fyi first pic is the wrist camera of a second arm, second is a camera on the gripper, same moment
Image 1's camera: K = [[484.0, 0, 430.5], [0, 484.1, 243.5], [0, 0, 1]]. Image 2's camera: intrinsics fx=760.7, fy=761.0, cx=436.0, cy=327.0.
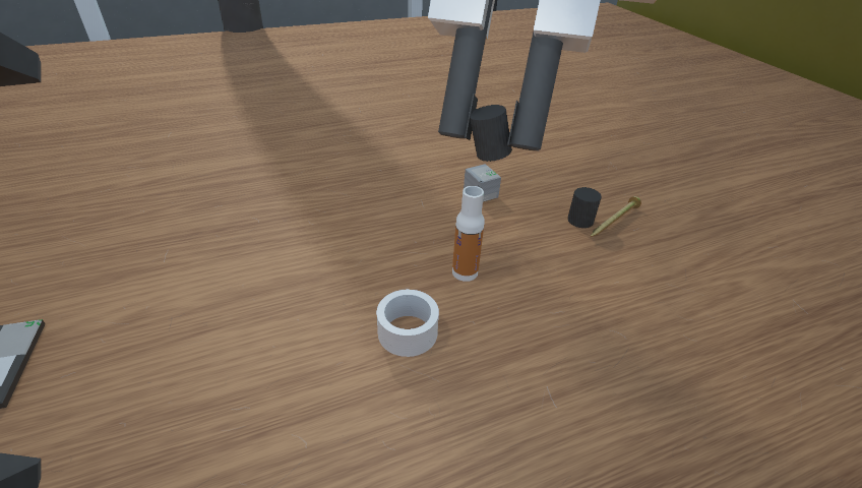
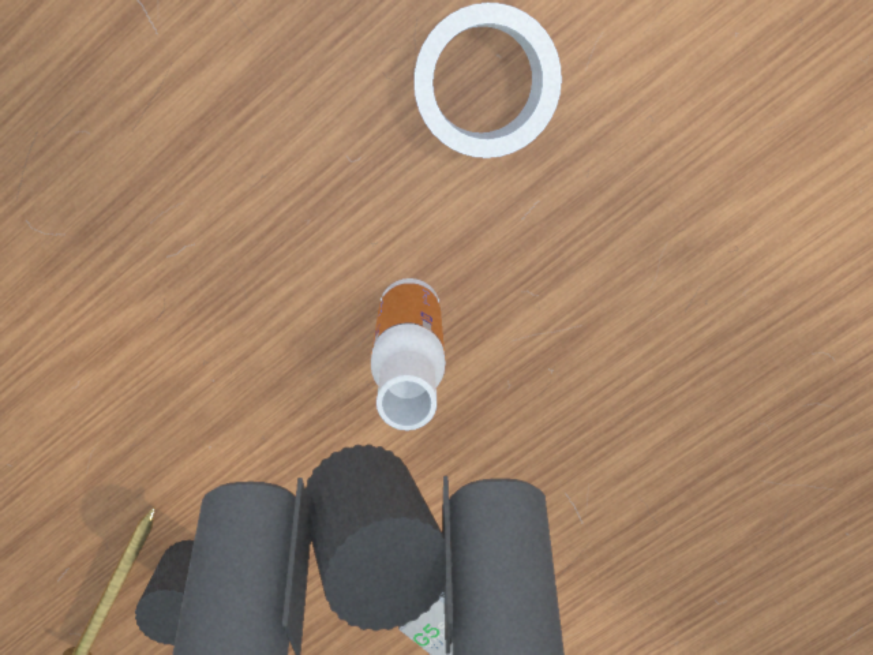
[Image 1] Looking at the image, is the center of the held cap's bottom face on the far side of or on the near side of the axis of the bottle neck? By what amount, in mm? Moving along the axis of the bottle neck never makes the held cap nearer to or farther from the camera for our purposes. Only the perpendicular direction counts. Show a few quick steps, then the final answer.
Image 1: leading end at x=494, y=152, bottle neck at x=473, y=191
Image 2: leading end at x=358, y=494, bottle neck at x=406, y=403
Let g be the gap along the axis, d the offset away from image 1's camera, and s the offset to the right in image 1
s ≈ 7.8 mm
In image 1 it looks 18.6 mm out along the axis: 0.84 g + 0.54 d - 0.01 s = 18.6
In image 2 it looks 13.6 mm out along the axis: 0.42 g + 0.89 d + 0.18 s = 13.6
Solving: g = 19.3 mm, d = 4.6 mm
Answer: far side, 4.6 mm

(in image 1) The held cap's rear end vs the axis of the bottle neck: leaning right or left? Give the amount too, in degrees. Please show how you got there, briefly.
Leading end at x=494, y=152
10 mm back along its center line: x=490, y=133
If it were straight, that would be at x=496, y=133
The difference has a component of 5.9 px left
At about 2.22 px/mm, that's 5.9 / 2.22 = 2.7 mm
Its rear end leans asin(2.7 / 10) = 16° that way, so its leading end points right
Answer: left, 16°

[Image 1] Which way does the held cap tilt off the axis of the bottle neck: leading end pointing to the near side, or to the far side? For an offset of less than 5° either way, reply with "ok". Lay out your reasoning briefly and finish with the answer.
Leading end at x=494, y=152
10 mm back along its center line: x=490, y=133
If it were straight, that would be at x=496, y=133
The difference has a component of 0.3 px to the far side
At about 0.99 px/mm, that's 0.3 / 0.99 = 0.3 mm
Its rear end leans asin(0.3 / 10) = 2° that way, so its leading end points to the near side
Answer: ok
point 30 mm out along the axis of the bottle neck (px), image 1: x=479, y=134
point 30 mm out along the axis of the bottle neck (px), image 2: x=403, y=499
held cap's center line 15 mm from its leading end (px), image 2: x=380, y=552
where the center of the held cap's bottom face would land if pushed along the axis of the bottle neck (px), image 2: x=366, y=434
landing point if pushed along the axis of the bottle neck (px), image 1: x=489, y=187
